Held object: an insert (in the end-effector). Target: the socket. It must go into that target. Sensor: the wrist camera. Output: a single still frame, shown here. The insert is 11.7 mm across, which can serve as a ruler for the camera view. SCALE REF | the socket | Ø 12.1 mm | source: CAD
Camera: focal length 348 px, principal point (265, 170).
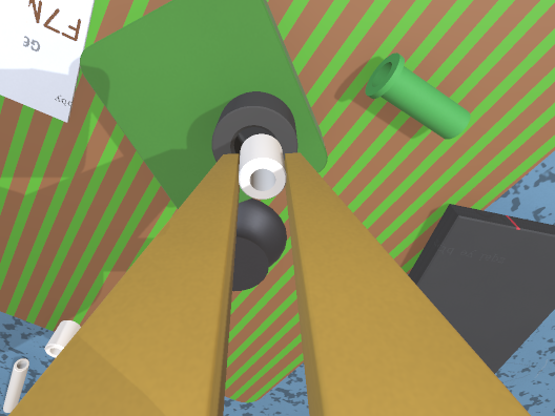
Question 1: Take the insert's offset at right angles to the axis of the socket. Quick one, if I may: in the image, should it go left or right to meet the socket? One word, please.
left
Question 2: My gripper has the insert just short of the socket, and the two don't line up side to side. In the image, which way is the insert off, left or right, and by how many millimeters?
Right, 2.1 mm
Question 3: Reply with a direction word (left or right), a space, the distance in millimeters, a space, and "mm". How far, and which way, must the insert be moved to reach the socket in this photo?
left 2.1 mm
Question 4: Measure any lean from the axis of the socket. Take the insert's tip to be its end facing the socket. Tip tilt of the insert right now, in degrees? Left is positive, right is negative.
+4°
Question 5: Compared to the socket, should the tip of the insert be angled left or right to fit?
Right.
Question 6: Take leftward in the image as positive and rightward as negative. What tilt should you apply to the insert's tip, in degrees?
-4°
